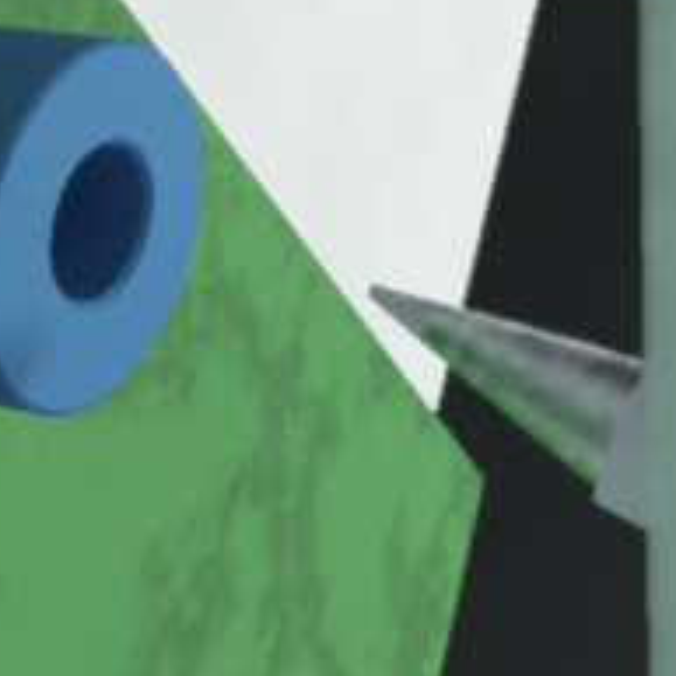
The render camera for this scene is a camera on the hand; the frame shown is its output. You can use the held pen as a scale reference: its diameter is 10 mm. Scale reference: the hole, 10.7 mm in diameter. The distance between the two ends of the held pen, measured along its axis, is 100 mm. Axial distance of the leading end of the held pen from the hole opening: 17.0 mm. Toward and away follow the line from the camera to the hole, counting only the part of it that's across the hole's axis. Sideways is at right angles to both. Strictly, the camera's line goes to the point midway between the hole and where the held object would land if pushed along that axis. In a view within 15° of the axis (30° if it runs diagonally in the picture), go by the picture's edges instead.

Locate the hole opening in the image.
[103, 223]
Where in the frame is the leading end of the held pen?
[370, 290]
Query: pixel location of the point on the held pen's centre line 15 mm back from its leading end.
[558, 390]
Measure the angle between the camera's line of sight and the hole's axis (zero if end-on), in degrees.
55.0
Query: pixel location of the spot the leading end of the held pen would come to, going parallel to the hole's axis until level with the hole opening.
[168, 256]
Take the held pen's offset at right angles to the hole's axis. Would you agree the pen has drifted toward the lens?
No
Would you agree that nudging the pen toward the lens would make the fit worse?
No
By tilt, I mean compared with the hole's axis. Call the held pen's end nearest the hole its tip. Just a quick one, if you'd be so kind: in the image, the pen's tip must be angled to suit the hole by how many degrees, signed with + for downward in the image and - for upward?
+16.8°
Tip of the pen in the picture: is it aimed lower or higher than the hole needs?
higher
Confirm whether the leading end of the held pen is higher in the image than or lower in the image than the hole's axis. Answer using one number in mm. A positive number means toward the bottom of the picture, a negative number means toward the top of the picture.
1.5
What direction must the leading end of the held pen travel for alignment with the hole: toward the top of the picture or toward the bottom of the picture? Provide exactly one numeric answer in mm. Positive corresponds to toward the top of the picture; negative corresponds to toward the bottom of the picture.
1.5
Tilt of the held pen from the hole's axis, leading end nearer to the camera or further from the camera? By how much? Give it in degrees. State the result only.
10.4° nearer
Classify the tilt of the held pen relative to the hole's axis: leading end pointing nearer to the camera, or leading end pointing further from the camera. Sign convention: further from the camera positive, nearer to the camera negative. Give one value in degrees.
-10.4
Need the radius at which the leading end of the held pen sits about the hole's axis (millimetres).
9.1
